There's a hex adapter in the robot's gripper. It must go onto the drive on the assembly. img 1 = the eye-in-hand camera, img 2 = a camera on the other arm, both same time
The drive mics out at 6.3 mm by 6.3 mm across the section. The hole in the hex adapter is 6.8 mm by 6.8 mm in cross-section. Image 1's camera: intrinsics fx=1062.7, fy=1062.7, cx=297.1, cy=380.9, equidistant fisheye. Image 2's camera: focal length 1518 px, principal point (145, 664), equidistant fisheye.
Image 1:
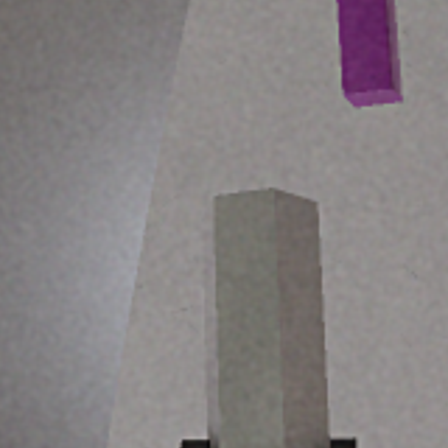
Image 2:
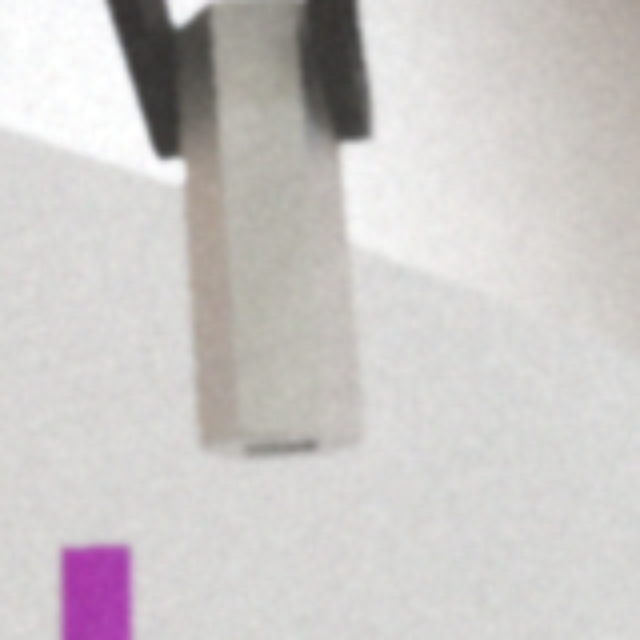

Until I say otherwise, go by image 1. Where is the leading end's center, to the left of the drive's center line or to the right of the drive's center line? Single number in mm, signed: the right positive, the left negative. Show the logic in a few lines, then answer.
Leading end at (259, 208), drive at (373, 98)
Gap along the axis ≈ 11.4 mm
Pushed straight on, it lands at (255, 124)
Its miss has a component of 119.3 px to the left
Scale that way ≈ 7.82 px/mm
Offset = 119.3 / 7.82 = 15.3 mm
Answer: -15.3
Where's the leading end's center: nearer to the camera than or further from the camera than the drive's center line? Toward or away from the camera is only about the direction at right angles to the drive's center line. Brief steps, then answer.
Image 1: leading end at (259, 208), drive at (373, 98)
Image 2: leading end at (281, 448), drive at (97, 553)
Let g be the gap along the axis, d the offset away from image 1's camera, and s the offset to the right in image 1
s ≈ -15.3 mm
In image 1 it looks 13.3 mm out along the axis: 0.96 g + 0.28 d + 0.02 s = 13.3
In image 2 it looks 10.0 mm out along the axis: 0.97 g - 0.23 d - 0.08 s = 10.0
Solving: g = 11.3 mm, d = 9.7 mm
Answer: further
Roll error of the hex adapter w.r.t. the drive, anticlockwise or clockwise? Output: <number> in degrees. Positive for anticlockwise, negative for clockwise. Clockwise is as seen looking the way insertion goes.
-4
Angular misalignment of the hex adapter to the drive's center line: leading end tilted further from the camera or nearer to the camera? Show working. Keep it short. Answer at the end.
If it were straight, the hex adapter would be seen about 79° from end-on
It's seen about 70° from end-on
Its rear end leans 79 - 70 = 9° nearer to the camera, so its leading end points further from the camera
Answer: further
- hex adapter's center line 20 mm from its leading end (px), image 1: (264, 357)
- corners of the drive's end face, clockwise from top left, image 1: (341, 94), (392, 88), (403, 101), (355, 107)
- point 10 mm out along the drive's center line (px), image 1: (378, 176)
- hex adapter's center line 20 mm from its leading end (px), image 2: (268, 245)
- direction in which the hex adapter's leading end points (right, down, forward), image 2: [0.05, 1.00, -0.02]
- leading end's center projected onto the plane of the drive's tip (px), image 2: (285, 564)
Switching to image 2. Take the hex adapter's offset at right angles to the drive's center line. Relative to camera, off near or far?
Far
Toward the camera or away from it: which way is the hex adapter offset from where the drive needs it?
Away
